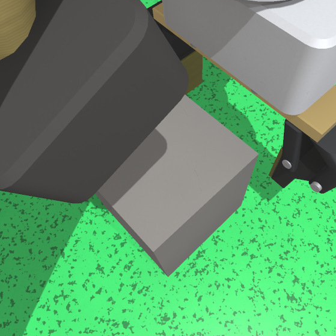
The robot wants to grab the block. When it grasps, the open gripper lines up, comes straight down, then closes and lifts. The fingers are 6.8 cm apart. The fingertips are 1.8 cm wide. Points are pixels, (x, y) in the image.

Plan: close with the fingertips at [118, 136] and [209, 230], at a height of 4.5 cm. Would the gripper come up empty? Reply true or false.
false
